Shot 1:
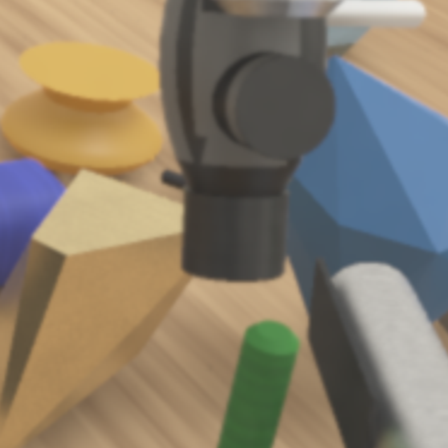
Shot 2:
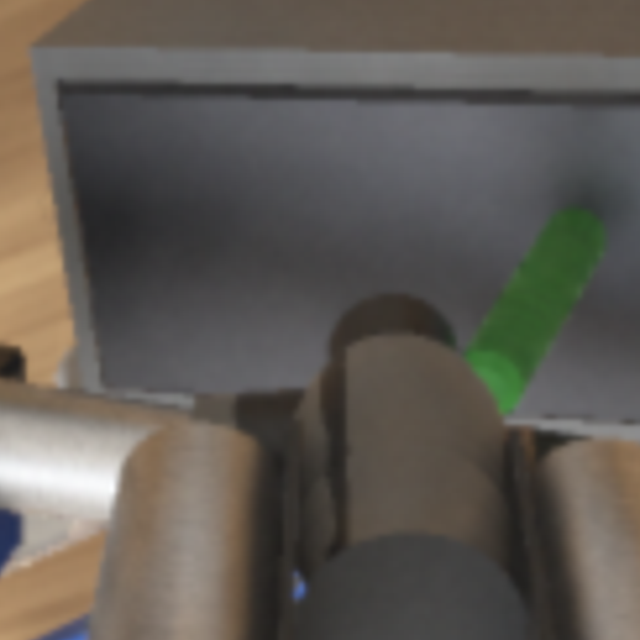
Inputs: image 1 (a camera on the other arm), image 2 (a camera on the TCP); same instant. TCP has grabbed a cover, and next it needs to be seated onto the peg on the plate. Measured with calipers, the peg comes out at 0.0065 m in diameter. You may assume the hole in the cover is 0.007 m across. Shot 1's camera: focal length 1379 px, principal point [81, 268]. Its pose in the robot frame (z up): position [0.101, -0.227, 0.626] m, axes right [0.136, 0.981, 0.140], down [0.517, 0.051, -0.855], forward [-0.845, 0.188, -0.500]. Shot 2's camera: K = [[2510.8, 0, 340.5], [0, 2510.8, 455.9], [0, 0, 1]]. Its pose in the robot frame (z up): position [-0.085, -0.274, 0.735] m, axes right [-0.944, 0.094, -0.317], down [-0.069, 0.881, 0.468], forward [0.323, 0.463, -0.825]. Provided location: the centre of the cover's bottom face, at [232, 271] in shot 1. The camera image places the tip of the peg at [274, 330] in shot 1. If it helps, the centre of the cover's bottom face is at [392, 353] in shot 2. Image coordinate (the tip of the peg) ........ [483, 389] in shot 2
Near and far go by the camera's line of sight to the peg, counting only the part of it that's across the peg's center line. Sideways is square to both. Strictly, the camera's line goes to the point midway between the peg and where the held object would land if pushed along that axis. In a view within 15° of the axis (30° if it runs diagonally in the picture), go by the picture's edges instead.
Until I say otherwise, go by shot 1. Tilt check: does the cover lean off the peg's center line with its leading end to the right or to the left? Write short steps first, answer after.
Leading end at [232, 271]
20 mm back along its center line: [241, 82]
If it were straight, that would be at [272, 98]
The difference has a component of 35.9 px to the left
At about 10.01 px/mm, that's 35.9 / 10.01 = 3.6 mm
Its back end leans asin(3.6 / 20) = 10° that way, so its leading end points to the right
Answer: right
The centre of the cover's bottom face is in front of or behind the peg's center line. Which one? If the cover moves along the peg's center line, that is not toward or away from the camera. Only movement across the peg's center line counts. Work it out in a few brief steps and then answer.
Shot 1: leading end at [232, 271], peg at [274, 330]
Shot 2: leading end at [392, 353], peg at [483, 389]
Let g be the gap along the axis, d the offset away from shot 1's camera, and s the offset to the right in shot 1
s ≈ -5.9 mm
In shot 1 it looks 4.9 mm out along the axis: 0.86 g + 0.51 d + 0.01 s = 4.9
In shot 2 it looks -8.1 mm across the axis (right is positive): 0.98 d + 0.18 s = -8.1
Solving: g = 10.0 mm, d = -7.2 mm
Answer: in front
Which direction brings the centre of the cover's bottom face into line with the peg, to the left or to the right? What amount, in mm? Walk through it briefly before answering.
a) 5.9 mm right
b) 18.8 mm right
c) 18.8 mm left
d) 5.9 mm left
Leading end at [232, 271], peg at [274, 330]
Gap along the axis ≈ 10.1 mm
Pushed straight on, it lands at [214, 350]
Its miss has a component of 53.3 px to the left
Scale that way ≈ 9.08 px/mm
Offset = 53.3 / 9.08 = 5.9 mm
Answer: a
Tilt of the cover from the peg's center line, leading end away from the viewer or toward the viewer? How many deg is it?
toward, 17°
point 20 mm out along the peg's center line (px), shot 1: [314, 173]
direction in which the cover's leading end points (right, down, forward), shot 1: [-0.02, 0.98, 0.21]
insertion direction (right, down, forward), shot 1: [-0.14, 0.85, 0.50]
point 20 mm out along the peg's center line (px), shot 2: [417, 498]
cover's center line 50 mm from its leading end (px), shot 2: [408, 632]
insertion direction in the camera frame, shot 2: [0.32, -0.47, 0.83]
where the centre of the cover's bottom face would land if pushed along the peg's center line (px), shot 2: [427, 303]
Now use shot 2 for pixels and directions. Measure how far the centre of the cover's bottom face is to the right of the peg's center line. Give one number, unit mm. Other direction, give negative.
-8.2
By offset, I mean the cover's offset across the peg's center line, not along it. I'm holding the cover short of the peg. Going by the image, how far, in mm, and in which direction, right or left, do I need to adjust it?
8.2 mm, right
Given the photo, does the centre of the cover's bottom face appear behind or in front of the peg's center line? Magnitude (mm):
in front, 4.2 mm
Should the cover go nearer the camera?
No
